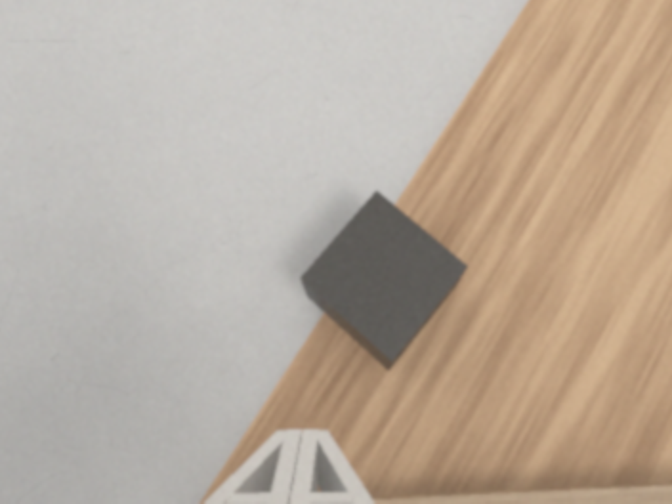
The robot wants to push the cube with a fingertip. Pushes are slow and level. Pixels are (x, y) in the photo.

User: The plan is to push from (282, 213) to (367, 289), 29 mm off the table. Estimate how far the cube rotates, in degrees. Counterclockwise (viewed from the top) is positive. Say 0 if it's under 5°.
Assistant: 37
